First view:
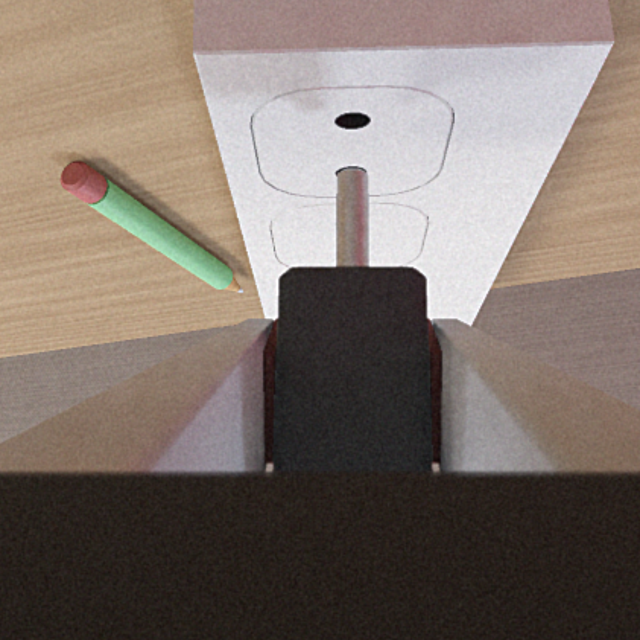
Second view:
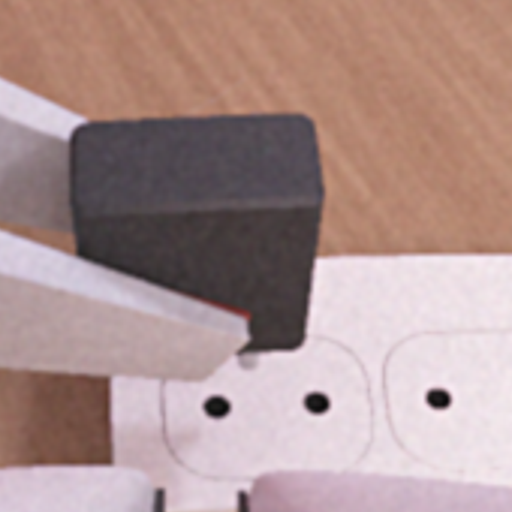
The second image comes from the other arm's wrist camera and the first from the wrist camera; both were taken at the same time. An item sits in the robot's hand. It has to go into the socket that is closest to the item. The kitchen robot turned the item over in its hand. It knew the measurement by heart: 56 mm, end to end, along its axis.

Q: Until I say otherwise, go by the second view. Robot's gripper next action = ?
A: Tilt the item's rear end 2 degrees farther from the camera, pivoting on its tip. Shift the item 14 mm right and 2 mm farther from the camera. Then slide it straight in.
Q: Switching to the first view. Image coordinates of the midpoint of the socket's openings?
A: (351, 148)
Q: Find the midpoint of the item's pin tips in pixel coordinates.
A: (352, 201)
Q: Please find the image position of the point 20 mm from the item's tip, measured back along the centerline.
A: (352, 335)
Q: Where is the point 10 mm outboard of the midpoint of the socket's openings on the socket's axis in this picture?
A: (354, 204)
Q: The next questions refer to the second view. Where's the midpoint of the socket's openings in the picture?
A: (267, 405)
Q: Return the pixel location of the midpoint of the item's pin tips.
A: (195, 364)
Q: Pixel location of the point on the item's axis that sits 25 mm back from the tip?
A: (195, 283)
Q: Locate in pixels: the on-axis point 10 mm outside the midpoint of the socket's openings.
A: (269, 375)
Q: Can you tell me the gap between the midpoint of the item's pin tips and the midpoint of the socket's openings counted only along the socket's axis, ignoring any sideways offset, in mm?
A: 15
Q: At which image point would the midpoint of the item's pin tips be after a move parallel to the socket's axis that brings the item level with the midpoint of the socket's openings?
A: (195, 410)
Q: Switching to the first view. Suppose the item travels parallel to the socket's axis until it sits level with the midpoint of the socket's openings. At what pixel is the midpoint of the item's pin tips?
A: (348, 107)
